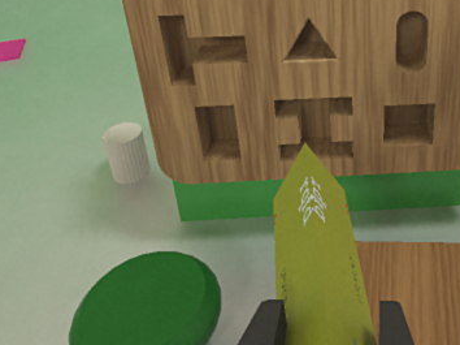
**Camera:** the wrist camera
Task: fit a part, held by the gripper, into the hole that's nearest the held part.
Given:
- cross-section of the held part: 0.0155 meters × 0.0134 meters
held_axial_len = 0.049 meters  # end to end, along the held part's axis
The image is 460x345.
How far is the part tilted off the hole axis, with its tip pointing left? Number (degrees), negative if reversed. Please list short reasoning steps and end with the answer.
Tip at (307, 177)
30 mm back along its center line: (320, 286)
If it were straight, that would be at (302, 299)
The difference has a component of 17.5 px right
At about 5.97 px/mm, that's 17.5 / 5.97 = 2.9 mm
Its back end leans asin(2.9 / 30) = 6° that way, so its tip points left
So: +6
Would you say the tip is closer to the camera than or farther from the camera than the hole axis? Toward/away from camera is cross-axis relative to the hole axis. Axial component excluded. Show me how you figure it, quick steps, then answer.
Tip at (307, 177), hole at (310, 46)
Gap along the axis ≈ 60.4 mm
Pushed straight in, it lands at (313, 44)
Its miss has a component of 2.1 px closer to the camera
Scale that way ≈ 2.81 px/mm
Offset = 2.1 / 2.81 = 0.7 mm
So: Closer
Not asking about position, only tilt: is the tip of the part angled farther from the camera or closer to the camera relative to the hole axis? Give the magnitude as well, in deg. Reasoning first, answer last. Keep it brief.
Tip at (307, 177)
30 mm back along its center line: (320, 286)
If it were straight, that would be at (302, 299)
The difference has a component of 11.9 px closer to the camera
At about 4.07 px/mm, that's 11.9 / 4.07 = 2.9 mm
Its back end leans asin(2.9 / 30) = 6° that way, so its tip points farther from the camera
So: Farther, 6°
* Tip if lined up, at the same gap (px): (303, 180)
